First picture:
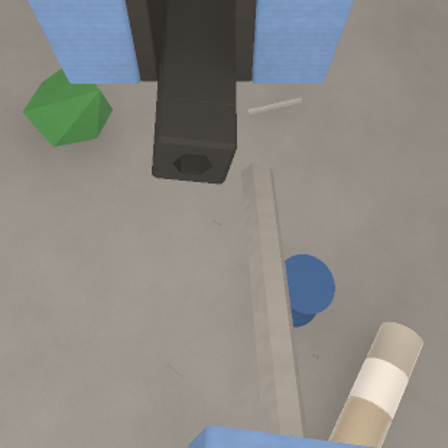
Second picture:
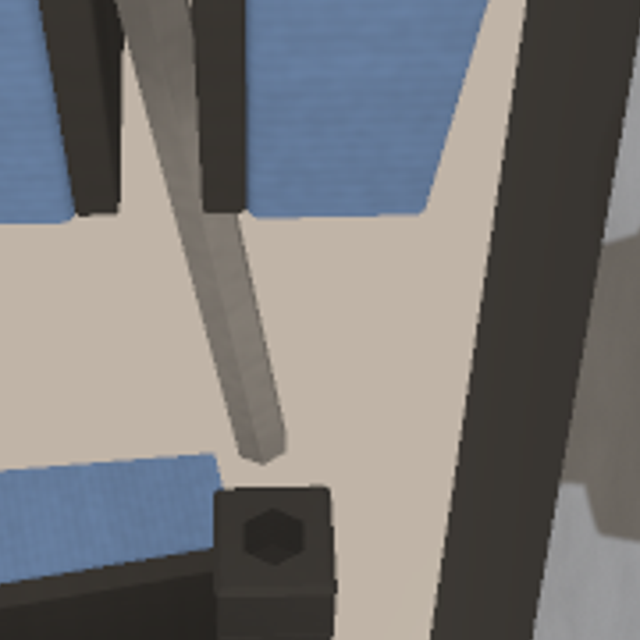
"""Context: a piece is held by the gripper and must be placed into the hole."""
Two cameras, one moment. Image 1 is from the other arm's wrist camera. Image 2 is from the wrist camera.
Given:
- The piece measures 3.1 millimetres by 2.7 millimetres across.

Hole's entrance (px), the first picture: (192,164)
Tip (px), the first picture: (257,171)
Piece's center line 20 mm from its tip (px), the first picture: (280,383)
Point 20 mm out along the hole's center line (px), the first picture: (187,388)
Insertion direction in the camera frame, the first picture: [-0.01, -0.86, 0.51]
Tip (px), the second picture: (263,445)
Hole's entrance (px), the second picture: (273,536)
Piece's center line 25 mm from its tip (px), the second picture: (177,98)
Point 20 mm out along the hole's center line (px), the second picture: (276,286)
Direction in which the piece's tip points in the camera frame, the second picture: [0.15, 0.56, 0.81]
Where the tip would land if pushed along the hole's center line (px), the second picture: (263,448)
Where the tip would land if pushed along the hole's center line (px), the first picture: (257,168)

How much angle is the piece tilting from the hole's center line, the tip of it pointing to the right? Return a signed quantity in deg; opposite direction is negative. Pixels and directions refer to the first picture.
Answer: -2

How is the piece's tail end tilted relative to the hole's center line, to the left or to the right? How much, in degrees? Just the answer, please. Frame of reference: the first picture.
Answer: Right, 2°

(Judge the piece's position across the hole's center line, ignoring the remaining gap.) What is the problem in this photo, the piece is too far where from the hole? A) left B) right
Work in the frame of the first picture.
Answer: B

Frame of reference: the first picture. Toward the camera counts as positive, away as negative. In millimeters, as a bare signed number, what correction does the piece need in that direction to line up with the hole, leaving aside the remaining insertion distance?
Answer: 0.8

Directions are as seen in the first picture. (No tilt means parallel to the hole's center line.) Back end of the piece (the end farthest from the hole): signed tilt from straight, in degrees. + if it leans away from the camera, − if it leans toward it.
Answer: -8°

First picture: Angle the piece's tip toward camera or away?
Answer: toward

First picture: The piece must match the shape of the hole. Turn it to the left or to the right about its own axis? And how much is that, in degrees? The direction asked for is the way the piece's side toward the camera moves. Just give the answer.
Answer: 0°

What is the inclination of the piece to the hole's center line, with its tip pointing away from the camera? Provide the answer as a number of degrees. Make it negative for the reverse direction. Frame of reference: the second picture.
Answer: 0
